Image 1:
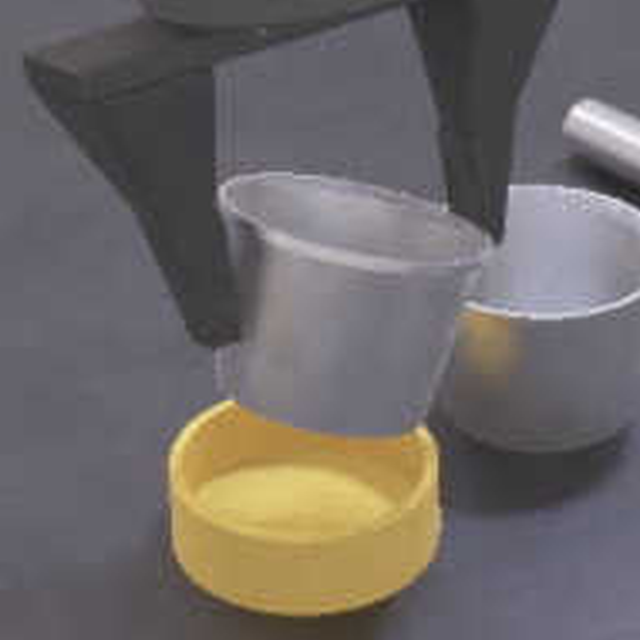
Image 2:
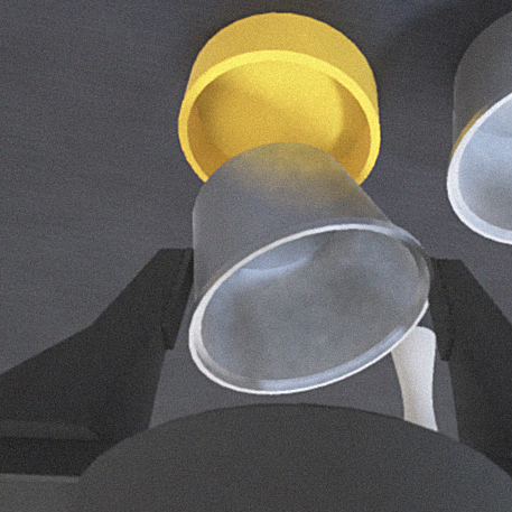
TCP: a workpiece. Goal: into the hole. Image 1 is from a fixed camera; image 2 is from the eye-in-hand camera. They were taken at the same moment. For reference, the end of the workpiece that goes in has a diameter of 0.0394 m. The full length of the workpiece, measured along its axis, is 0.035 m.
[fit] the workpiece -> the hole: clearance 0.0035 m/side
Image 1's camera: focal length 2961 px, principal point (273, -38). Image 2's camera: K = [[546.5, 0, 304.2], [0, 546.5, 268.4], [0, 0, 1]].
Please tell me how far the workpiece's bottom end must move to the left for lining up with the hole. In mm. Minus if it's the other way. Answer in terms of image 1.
3
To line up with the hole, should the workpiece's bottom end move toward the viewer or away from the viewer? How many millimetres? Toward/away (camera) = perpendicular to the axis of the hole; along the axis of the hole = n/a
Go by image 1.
away, 6 mm
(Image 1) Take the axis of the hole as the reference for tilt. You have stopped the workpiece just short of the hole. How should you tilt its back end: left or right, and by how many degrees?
Left, 13°
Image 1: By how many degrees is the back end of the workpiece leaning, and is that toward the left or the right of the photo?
13°, toward the right.
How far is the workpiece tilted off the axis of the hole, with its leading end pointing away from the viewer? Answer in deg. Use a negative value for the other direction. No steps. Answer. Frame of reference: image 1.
-15
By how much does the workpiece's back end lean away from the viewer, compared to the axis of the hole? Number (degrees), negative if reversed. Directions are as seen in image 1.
15
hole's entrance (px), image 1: (303, 458)
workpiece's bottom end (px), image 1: (319, 397)
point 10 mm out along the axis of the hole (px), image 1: (302, 414)
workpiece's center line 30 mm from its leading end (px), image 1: (351, 242)
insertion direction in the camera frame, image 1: [0.03, 0.90, 0.43]
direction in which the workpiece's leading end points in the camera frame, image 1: [-0.19, 0.97, 0.18]
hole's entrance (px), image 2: (279, 144)
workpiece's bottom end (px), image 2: (274, 212)
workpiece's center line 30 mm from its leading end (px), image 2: (309, 303)
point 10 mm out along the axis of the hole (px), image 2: (276, 170)
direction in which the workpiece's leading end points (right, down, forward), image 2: [-0.28, -0.70, 0.66]
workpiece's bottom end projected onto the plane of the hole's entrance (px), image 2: (278, 164)
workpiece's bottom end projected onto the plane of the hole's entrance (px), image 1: (321, 476)
